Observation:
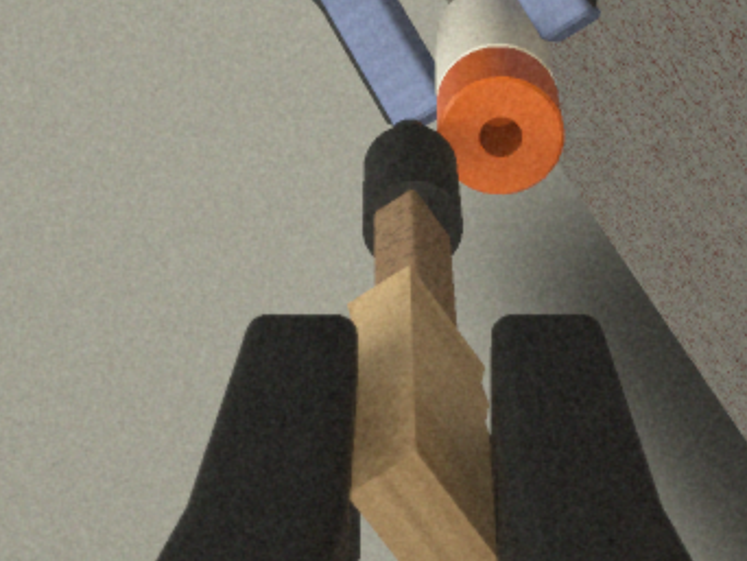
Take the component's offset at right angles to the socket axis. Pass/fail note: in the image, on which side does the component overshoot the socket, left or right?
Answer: Left
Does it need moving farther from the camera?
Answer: Yes.
